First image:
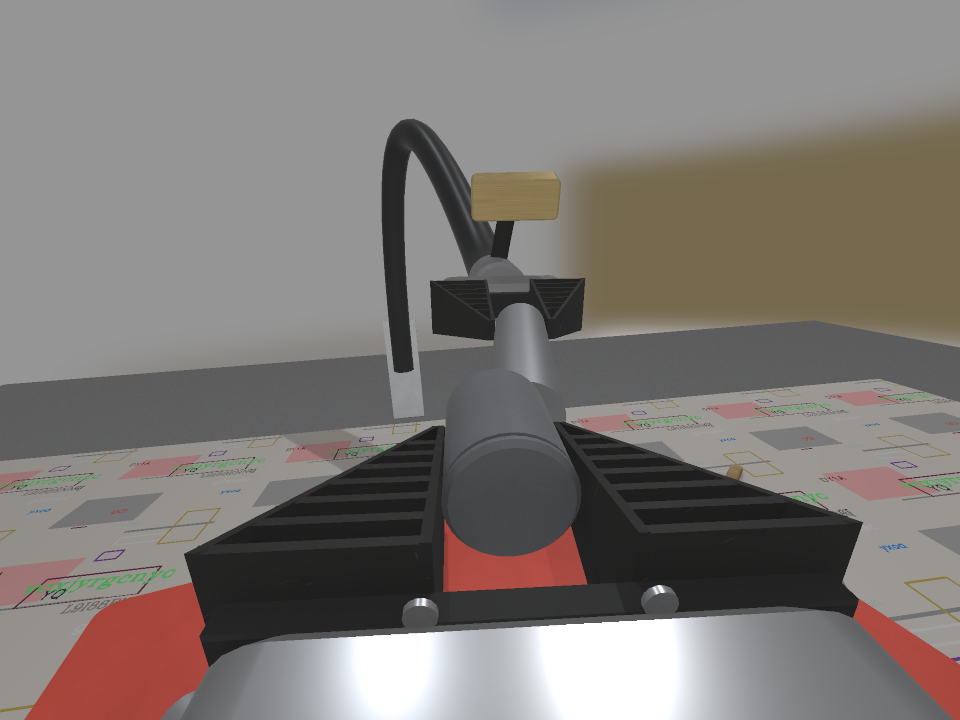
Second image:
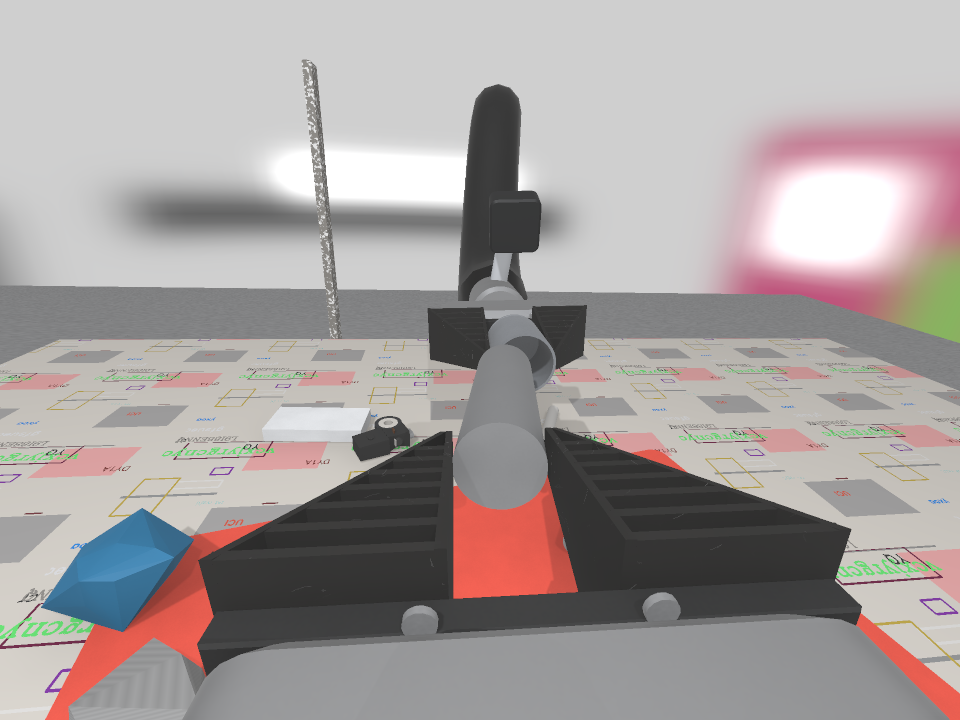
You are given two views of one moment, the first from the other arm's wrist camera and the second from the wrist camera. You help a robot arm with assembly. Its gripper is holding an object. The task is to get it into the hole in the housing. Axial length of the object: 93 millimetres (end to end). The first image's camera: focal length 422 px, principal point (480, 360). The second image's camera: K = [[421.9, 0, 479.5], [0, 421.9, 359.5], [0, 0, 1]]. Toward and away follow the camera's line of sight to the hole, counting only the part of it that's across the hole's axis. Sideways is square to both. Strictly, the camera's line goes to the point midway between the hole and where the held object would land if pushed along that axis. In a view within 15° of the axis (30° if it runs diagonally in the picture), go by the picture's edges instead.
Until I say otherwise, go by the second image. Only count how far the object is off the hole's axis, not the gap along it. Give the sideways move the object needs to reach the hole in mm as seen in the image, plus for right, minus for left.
+10 mm
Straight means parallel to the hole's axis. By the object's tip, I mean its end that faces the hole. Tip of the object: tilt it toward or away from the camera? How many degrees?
Toward, 5.9°
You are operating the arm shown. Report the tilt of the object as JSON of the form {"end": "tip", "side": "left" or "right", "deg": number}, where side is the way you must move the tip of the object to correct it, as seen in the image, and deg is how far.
{"end": "tip", "side": "left", "deg": 5.2}
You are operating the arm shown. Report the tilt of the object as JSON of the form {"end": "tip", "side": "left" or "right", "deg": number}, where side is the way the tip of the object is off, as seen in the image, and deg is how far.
{"end": "tip", "side": "right", "deg": 5.2}
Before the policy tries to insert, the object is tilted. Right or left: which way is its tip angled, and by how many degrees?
Right, 5.2 degrees
